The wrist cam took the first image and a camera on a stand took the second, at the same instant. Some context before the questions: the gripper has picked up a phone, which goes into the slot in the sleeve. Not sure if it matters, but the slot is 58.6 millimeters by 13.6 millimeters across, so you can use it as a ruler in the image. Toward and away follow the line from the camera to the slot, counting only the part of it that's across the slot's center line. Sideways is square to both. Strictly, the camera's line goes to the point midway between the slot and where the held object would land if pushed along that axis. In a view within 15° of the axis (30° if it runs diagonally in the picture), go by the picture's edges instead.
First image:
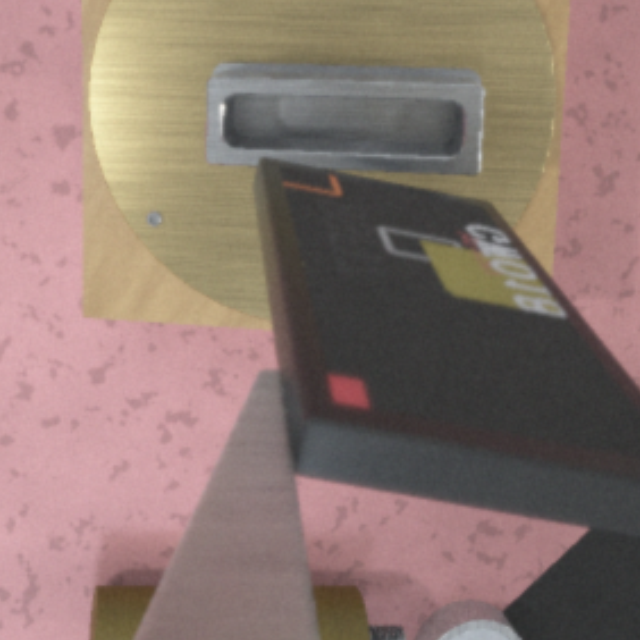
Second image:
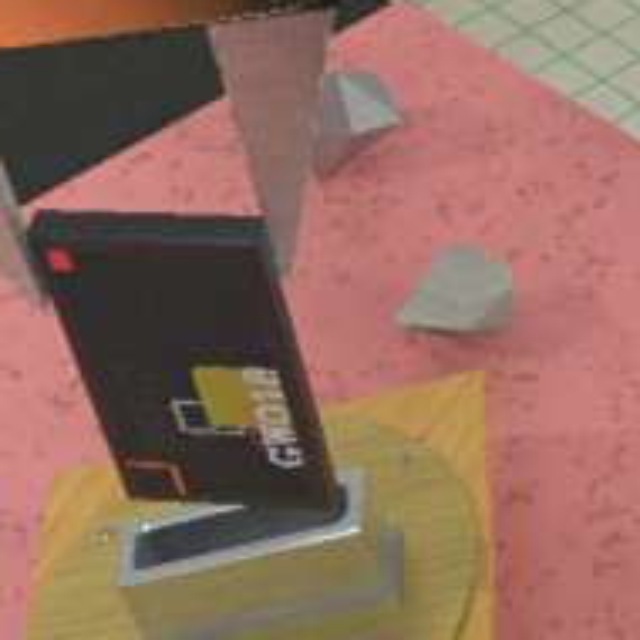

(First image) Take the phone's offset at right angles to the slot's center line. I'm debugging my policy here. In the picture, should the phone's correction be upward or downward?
Upward
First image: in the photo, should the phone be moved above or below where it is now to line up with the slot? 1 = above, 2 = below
1
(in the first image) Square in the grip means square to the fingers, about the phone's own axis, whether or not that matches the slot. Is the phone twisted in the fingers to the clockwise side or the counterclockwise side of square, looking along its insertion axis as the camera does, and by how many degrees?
the clockwise side, 12 degrees
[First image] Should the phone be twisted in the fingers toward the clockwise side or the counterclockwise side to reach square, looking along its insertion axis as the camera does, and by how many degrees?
the counterclockwise side, 12 degrees
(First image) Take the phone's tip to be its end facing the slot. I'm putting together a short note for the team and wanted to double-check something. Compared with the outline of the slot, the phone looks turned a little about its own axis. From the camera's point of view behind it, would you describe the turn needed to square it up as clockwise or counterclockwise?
Counterclockwise
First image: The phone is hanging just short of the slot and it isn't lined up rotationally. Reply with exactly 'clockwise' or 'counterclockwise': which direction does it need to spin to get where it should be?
counterclockwise
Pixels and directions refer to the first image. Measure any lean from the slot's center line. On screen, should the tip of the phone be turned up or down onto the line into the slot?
down
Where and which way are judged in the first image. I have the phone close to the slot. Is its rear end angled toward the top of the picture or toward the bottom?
Bottom
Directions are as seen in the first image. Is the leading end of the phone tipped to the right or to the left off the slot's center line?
left
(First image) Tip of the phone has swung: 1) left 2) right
1
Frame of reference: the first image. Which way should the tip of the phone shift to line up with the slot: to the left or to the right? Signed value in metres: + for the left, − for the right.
0.008
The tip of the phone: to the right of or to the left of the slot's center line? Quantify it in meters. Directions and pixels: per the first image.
right, 0.008 m
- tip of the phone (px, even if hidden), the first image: (372, 195)
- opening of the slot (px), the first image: (341, 125)
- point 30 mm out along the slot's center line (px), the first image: (338, 144)
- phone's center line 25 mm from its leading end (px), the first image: (393, 239)
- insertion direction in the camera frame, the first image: [0.15, -0.13, 0.98]
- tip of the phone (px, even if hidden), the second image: (233, 492)
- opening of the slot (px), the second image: (239, 525)
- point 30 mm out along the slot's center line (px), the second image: (199, 446)
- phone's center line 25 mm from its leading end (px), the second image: (212, 432)
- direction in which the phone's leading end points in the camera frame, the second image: [0.11, 0.77, 0.63]
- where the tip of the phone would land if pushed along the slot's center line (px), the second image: (265, 555)
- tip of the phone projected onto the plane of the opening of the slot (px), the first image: (371, 176)
